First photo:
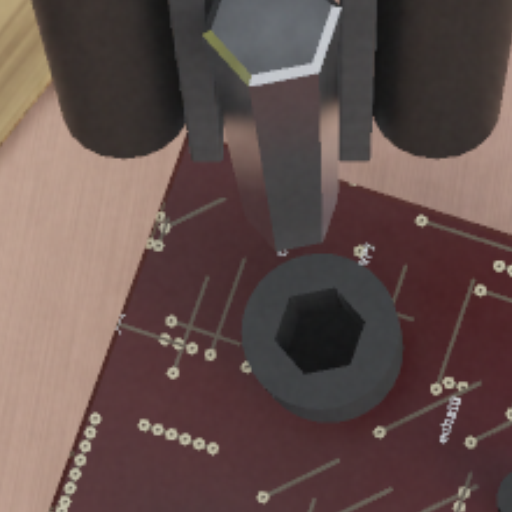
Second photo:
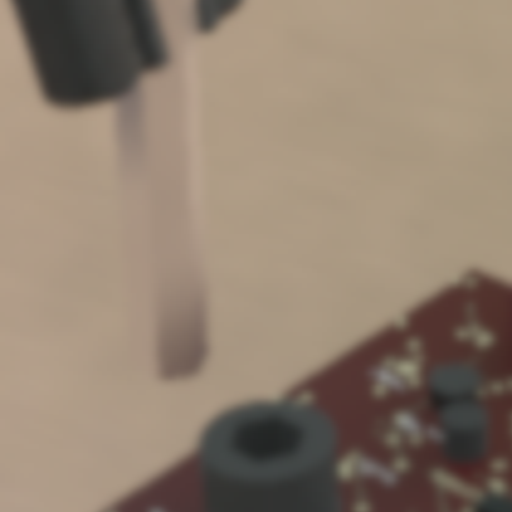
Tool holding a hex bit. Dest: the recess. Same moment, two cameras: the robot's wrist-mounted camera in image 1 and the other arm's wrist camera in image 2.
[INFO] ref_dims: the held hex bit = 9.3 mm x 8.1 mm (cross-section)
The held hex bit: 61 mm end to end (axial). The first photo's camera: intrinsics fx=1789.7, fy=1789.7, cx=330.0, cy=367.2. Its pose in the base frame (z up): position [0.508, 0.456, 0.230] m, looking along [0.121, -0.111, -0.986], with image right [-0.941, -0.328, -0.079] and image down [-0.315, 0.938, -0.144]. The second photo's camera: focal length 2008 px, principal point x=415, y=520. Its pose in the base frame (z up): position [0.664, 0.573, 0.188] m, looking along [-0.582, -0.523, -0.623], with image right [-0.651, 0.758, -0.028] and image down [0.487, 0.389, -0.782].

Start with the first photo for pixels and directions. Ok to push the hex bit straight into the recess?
Not yet. Tilt the hex bit's tail end 5° left, pivoting on its tip. Move the hex bit 2.0 mm right and 10.7 mm down in the image. Then push it straight in.
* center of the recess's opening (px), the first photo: x=319, y=330
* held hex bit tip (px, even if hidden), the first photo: x=291, y=208
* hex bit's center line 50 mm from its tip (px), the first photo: x=276, y=64
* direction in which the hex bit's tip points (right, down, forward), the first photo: [0.00, 0.12, 0.99]
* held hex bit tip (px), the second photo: x=169, y=363
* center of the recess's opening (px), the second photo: x=266, y=438
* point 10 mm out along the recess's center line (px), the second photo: x=260, y=367
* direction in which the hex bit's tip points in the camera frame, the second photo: [-0.03, 0.82, 0.57]
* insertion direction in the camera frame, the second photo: [0.03, 0.78, 0.62]
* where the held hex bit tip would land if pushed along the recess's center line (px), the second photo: x=178, y=430
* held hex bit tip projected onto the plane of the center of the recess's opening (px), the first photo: x=300, y=229

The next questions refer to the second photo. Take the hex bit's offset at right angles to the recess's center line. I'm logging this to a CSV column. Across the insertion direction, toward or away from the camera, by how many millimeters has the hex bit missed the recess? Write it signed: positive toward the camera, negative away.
-3.5
